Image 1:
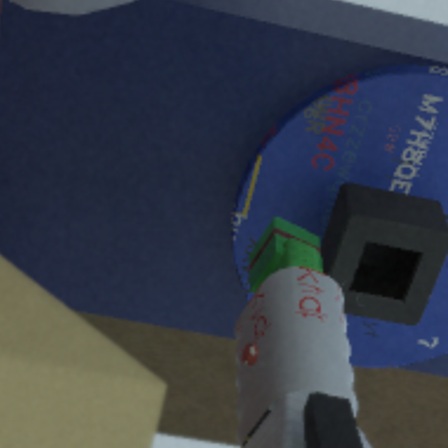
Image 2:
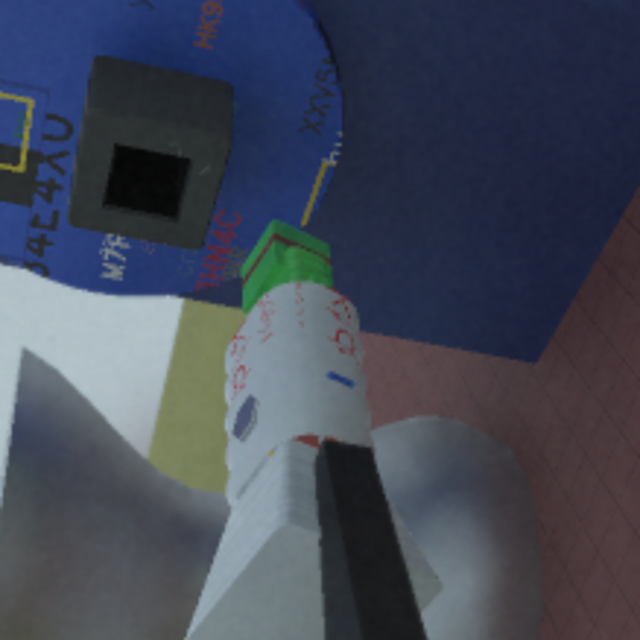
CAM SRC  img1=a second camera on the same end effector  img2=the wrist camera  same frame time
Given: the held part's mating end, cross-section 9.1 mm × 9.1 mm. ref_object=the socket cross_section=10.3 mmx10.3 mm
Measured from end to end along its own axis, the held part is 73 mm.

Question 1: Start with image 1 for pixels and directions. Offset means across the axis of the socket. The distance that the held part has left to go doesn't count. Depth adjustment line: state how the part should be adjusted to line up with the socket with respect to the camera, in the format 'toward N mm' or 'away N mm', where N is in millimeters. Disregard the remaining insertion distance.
away 13.4 mm
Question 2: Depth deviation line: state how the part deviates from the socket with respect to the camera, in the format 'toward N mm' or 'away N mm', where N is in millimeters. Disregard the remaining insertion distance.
toward 13.4 mm
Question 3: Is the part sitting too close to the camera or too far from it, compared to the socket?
Too close
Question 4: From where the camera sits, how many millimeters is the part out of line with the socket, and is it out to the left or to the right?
16.8 mm, to the left
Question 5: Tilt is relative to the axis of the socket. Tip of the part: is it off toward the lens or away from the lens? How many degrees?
Toward the lens, 5°
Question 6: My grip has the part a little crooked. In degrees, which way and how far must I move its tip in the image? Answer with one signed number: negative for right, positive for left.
2°
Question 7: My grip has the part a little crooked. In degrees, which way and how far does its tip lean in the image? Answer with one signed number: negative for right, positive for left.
-2°
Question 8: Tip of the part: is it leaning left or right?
Right.
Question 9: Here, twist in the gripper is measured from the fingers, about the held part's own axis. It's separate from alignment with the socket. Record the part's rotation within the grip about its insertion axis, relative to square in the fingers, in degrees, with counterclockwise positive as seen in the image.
-15°
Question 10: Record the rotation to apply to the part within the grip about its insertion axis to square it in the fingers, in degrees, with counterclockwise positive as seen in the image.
+15°
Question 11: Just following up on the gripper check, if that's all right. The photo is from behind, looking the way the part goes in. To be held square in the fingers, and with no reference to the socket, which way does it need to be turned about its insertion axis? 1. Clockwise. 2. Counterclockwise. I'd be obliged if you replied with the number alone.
2
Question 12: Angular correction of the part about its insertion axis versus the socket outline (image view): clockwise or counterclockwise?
counterclockwise
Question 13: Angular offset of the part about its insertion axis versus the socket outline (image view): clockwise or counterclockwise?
clockwise
